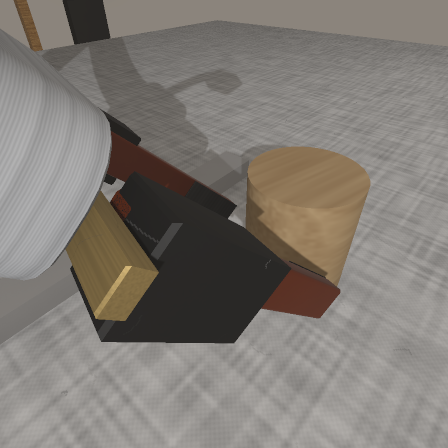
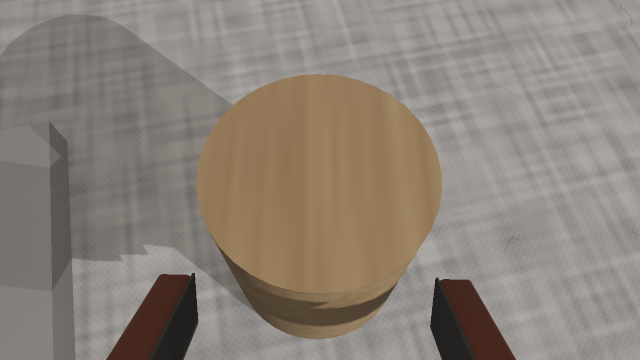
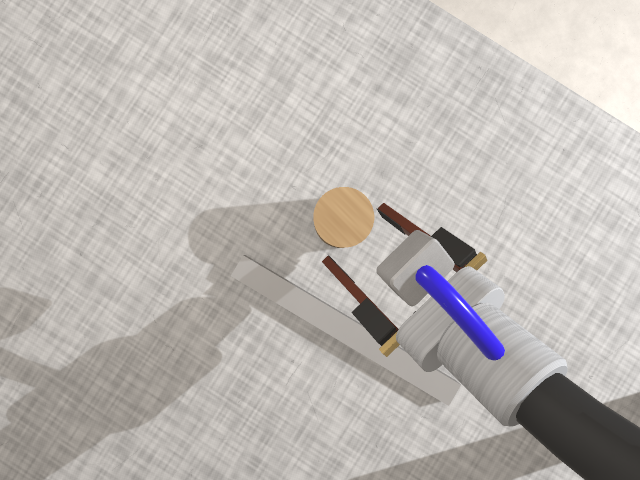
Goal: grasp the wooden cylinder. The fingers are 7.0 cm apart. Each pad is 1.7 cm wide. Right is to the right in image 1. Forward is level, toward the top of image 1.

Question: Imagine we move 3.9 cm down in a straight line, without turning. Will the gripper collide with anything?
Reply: Yes
